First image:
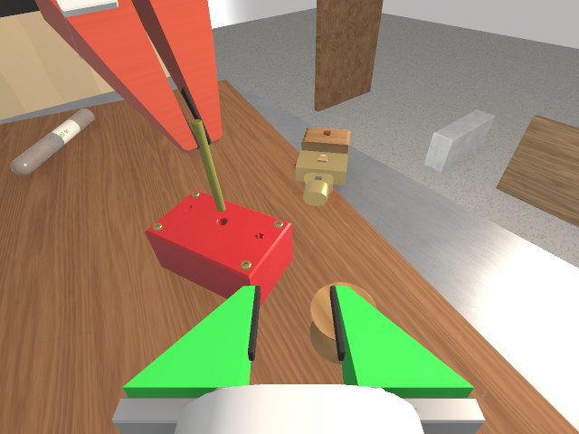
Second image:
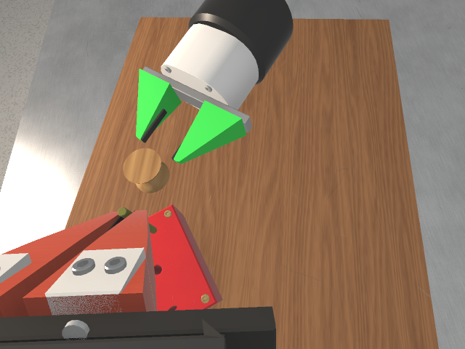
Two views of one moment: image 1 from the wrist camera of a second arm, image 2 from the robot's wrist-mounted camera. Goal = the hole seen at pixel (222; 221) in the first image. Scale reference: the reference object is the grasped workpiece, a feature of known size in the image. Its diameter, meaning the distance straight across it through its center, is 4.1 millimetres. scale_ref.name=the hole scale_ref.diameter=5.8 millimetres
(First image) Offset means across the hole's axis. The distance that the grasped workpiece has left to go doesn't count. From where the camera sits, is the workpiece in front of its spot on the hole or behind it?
in front
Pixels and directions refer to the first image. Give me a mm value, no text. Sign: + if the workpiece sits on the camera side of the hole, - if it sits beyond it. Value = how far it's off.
21.3
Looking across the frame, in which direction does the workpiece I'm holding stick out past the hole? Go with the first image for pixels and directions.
To the right.
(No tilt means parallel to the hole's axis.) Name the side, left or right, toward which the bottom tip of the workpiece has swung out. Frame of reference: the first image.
right
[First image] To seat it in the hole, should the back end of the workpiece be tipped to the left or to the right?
right
